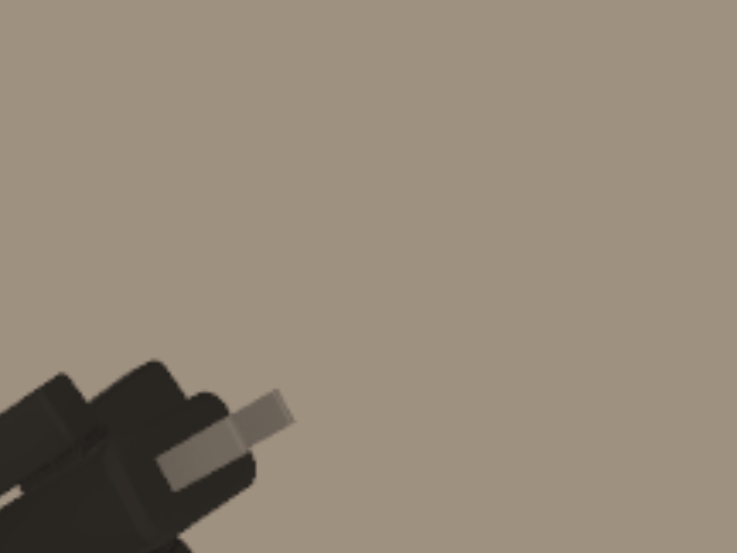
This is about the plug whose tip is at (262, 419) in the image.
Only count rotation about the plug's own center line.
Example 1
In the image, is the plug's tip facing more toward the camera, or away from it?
toward

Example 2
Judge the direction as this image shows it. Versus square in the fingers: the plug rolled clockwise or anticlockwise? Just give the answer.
clockwise

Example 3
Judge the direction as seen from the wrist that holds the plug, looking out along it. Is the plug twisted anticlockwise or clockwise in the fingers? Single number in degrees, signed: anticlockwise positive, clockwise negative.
11

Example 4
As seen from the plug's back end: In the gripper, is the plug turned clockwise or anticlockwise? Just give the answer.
anticlockwise

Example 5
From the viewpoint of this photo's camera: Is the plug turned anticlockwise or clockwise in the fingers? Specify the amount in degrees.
clockwise, 11°
